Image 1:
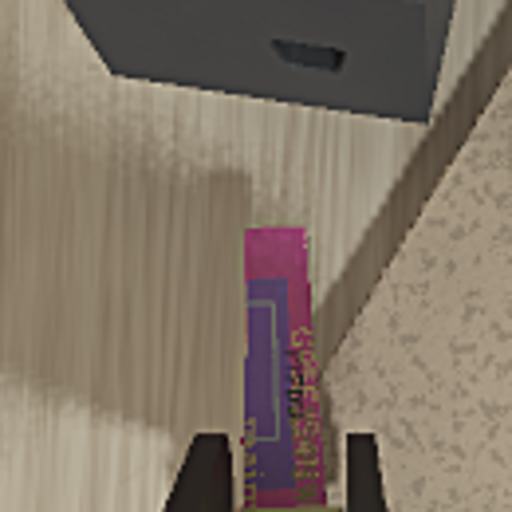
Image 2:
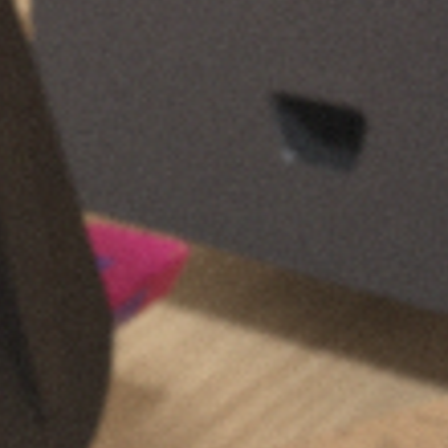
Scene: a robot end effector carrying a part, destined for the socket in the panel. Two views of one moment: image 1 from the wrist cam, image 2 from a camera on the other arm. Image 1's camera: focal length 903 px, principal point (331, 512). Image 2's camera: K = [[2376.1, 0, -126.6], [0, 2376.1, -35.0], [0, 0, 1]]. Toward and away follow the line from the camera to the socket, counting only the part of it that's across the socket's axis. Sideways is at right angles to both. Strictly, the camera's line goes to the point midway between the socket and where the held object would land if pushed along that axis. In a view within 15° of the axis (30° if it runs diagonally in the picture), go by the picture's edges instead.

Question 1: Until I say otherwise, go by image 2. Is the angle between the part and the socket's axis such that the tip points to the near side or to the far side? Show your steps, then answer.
If it were straight, the part would be seen about 46° from end-on
It's seen about 31° from end-on
Its rear end leans 46 - 31 = 15° to the near side, so its tip points to the far side
Answer: Far side
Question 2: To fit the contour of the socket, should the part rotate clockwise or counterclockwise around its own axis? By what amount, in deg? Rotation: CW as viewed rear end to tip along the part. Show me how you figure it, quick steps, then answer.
Across its tip, its midline runs from (139, 282) to (143, 233)
Matched to the socket, that would run from (141, 283) to (141, 232)
So it's rolled about 6° clockwise
Answer: 6° counterclockwise
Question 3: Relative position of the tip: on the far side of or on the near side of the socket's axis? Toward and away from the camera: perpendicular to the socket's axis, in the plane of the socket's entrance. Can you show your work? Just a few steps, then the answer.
Image 2: tip at (141, 258), socket at (317, 135)
Image 1: tip at (276, 233), socket at (310, 58)
Let g be the gap along the axis, d the offset away from image 2's camera, and s the offset downward in image 2
s ≈ 3.1 mm
In image 2 it looks 16.9 mm out along the axis: 0.66 g + 0.75 d - 0.01 s = 16.9
In image 1 it looks 0.9 mm across the axis (right is positive): -0.7 d + 0.72 s = 0.9
Solving: g = 23.5 mm, d = 1.9 mm
Answer: Far side
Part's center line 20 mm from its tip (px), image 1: (281, 373)
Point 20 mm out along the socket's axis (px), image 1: (277, 200)
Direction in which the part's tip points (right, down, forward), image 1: [-0.05, -0.99, 0.15]
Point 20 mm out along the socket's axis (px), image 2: (167, 203)
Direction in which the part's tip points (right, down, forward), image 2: [0.52, -0.18, 0.83]
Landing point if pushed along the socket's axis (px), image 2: (317, 175)
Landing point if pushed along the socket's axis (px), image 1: (313, 73)
